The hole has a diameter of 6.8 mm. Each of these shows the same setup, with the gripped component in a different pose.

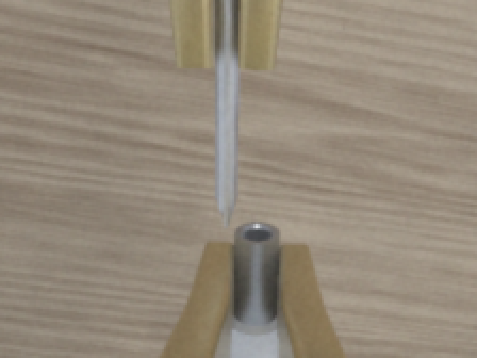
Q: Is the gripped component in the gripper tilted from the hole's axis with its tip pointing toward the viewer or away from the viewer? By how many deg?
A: 0°
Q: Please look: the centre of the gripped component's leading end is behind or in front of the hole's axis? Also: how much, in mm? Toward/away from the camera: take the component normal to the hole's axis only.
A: In front, 2.2 mm
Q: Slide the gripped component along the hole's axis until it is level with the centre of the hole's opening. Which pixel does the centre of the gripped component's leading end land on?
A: [226, 237]
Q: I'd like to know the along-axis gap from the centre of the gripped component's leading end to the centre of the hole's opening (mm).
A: 2.9 mm

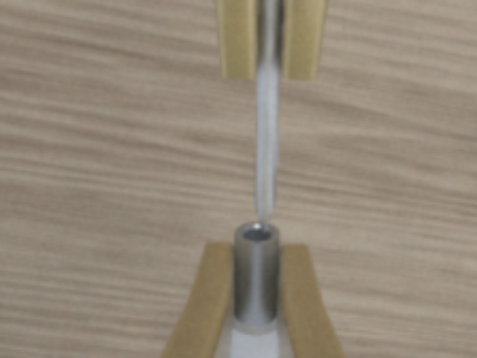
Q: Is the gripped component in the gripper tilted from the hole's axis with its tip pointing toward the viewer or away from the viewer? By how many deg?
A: 0°
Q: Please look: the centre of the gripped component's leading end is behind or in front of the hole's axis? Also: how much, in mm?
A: 0.0 mm
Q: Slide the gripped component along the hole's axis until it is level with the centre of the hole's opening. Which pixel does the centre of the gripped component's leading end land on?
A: [263, 232]
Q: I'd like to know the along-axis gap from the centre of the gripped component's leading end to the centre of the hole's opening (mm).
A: 0.2 mm

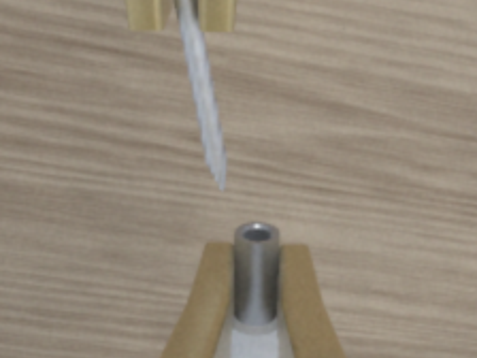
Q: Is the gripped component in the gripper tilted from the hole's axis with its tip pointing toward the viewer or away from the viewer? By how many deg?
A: Toward, 1°
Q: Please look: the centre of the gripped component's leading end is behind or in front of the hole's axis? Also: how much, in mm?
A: Behind, 4.6 mm
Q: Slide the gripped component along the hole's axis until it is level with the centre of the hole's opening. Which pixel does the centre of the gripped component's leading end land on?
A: [222, 223]
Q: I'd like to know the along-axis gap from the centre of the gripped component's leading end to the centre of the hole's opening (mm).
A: 9.0 mm

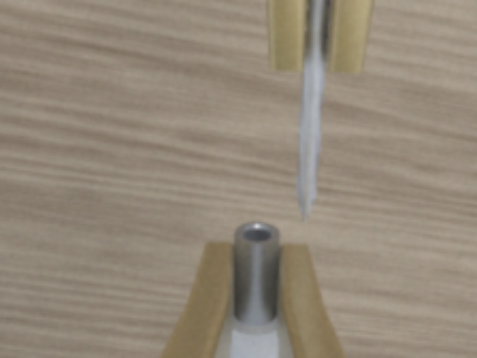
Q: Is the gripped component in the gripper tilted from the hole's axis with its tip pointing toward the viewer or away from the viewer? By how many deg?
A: 0°
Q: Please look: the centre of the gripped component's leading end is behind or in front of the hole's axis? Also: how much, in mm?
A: Behind, 6.5 mm
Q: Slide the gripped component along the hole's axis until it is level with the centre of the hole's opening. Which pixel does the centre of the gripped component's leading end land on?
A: [304, 221]
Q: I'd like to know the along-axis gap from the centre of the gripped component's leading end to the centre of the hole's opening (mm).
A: 0.2 mm

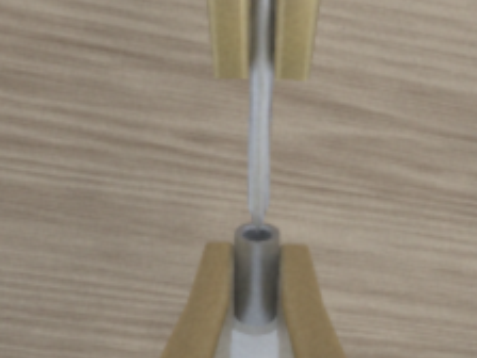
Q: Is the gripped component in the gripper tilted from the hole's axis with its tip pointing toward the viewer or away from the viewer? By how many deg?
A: 0°
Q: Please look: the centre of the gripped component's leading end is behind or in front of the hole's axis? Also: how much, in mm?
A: 0.0 mm
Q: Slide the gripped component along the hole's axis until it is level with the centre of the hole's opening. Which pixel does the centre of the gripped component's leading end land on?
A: [257, 232]
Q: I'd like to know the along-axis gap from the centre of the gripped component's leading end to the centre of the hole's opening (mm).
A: 0.1 mm

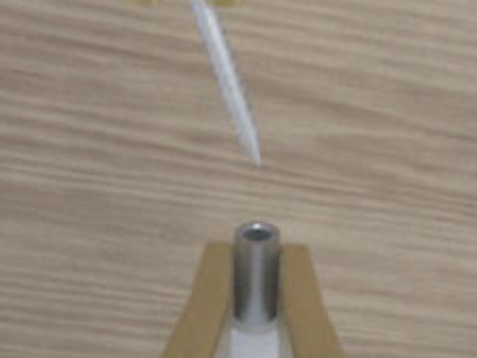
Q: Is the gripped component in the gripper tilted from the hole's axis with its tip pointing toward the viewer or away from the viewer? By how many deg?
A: Toward, 2°
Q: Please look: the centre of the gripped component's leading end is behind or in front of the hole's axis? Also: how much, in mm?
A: Behind, 1.7 mm
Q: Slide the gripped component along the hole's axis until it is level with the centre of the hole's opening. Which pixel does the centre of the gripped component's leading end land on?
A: [257, 229]
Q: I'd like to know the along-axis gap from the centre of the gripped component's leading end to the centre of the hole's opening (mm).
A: 16.9 mm

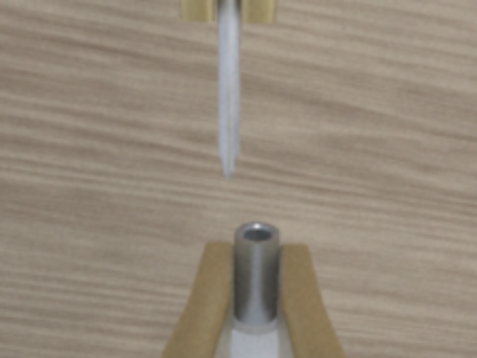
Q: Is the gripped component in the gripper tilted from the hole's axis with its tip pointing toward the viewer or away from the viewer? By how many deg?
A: 0°
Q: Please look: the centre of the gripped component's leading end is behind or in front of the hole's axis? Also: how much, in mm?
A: Behind, 8.0 mm
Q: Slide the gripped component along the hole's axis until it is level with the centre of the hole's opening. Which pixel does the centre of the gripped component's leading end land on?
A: [228, 216]
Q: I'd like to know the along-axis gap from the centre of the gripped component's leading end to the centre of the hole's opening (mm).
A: 9.7 mm

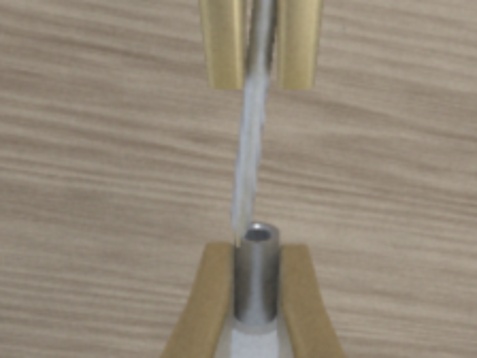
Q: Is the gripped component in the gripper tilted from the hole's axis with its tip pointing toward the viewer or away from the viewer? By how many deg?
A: Away, 1°
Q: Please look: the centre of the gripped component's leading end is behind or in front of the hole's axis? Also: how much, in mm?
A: In front, 6.8 mm
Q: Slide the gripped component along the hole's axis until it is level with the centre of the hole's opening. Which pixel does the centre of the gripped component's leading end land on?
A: [238, 247]
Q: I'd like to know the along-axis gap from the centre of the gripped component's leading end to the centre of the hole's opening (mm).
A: 0.2 mm
